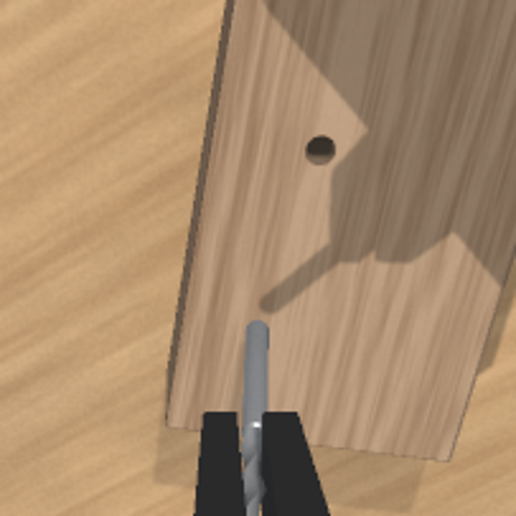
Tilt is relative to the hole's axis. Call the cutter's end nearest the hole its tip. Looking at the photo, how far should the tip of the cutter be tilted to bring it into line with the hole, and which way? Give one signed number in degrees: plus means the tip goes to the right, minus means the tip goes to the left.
-4°
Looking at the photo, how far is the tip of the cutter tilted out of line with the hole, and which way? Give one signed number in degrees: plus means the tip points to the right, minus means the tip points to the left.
4°
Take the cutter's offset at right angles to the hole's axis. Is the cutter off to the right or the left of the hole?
It's off to the left.
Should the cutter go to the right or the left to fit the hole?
It should go to the right.
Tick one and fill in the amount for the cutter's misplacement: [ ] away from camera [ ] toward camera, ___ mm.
Away from camera, 21.8 mm
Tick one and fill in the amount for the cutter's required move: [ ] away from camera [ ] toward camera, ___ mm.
Toward camera, 21.8 mm
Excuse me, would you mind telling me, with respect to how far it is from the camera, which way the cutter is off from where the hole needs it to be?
Too far from the camera
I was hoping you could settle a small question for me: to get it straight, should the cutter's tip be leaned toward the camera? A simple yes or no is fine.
No
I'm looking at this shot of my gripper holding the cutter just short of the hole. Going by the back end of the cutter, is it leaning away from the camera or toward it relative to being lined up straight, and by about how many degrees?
Away from the camera, 3°
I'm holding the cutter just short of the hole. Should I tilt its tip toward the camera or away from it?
Away from the camera.
